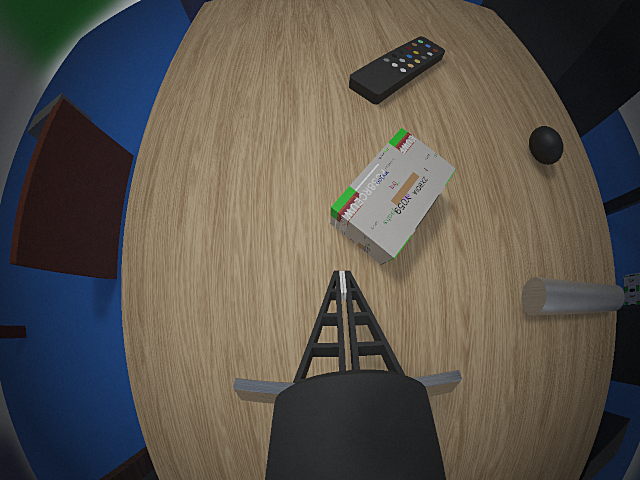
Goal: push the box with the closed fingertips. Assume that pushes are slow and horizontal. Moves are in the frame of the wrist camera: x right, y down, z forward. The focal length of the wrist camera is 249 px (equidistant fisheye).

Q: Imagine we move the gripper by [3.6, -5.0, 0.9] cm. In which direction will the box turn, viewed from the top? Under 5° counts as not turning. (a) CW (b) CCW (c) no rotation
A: c

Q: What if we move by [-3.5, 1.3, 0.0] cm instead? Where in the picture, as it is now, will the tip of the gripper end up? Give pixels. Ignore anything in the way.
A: [291, 293]

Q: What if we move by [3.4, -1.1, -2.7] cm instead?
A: [401, 262]

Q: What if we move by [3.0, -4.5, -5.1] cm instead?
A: [407, 198]
